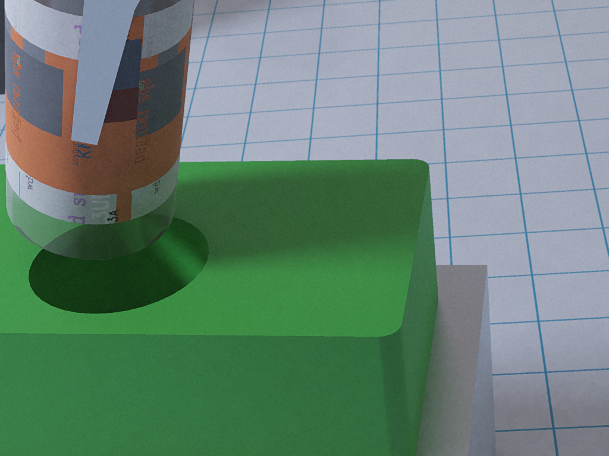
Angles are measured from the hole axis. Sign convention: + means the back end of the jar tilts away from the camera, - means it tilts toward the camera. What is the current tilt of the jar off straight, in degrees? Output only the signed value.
-12

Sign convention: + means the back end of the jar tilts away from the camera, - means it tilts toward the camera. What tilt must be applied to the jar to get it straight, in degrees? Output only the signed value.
+12

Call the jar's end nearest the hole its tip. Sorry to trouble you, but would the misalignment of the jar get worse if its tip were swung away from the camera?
Yes

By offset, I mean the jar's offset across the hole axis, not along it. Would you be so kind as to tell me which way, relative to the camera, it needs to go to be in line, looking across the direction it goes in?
Toward the camera

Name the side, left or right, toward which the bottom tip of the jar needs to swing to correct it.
right

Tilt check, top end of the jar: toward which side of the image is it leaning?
Right

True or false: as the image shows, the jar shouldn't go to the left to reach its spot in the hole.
True
